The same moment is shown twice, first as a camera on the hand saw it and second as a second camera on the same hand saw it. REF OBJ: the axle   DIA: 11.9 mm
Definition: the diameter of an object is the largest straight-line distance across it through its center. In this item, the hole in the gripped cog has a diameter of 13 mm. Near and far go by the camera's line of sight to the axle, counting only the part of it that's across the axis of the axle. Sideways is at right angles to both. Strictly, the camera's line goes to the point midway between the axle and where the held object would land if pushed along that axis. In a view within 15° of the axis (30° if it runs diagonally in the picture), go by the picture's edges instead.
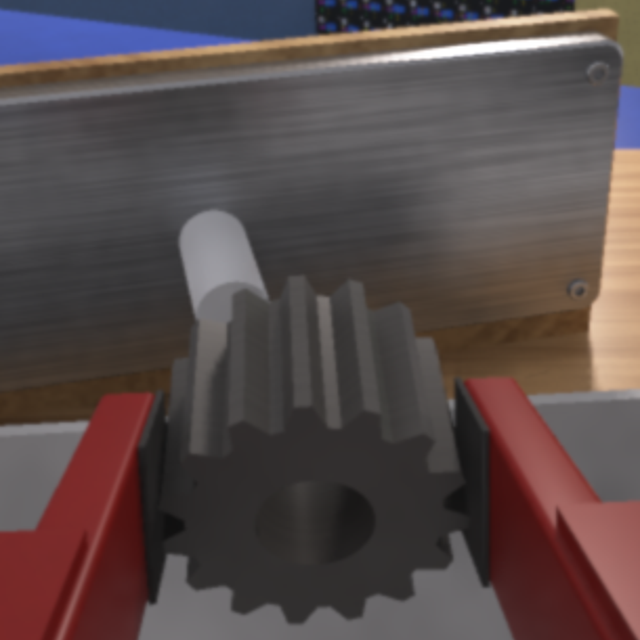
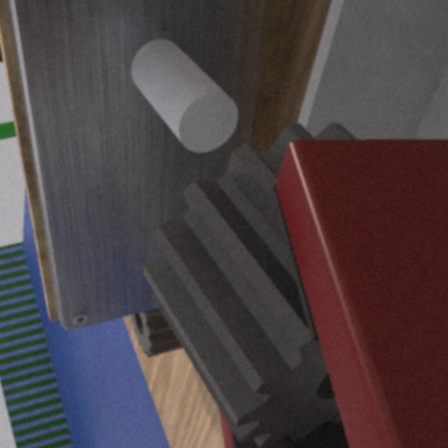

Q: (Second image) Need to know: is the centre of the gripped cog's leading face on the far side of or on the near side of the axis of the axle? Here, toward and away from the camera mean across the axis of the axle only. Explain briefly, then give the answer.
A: The second image: leading end at x=256, y=228, axle at x=208, y=123
The first image: leading end at x=307, y=386, axle at x=234, y=315
Let g be the gap along the axis, d the offset away from the second image's camera, and s the offset to the right in the second image
s ≈ -4.7 mm
In the second image it looks 14.6 mm out along the axis: 0.61 g + 0.79 d + 0.03 s = 14.6
In the first image it looks 6.3 mm across the axis (right is positive): -0.89 d + 0.46 s = 6.3
Solving: g = 36.5 mm, d = -9.5 mm
So: near side
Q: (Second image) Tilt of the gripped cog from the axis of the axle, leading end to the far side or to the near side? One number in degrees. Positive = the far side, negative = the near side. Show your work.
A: If it were straight, the gripped cog would be seen about 48° from end-on
It's seen about 59° from end-on
Its tail end leans 59 - 48 = 11° to the far side, so its leading end points to the near side
So: -11
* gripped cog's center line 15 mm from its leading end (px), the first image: x=312, y=471
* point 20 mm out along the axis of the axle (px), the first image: x=253, y=383
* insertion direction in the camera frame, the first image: [-0.22, -0.47, 0.86]
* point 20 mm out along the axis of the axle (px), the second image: x=259, y=180
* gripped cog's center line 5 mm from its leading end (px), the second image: x=277, y=254
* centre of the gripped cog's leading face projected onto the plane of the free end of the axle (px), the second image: x=160, y=109
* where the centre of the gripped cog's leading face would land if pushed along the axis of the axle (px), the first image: x=260, y=257
